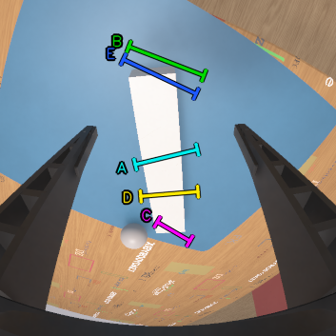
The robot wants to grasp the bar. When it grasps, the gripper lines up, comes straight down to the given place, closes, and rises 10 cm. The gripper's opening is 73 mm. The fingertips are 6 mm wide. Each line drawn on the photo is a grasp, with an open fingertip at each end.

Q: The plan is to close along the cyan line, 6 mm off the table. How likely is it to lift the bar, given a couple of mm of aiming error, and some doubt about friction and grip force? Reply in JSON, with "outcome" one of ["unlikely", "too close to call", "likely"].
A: {"outcome": "likely"}
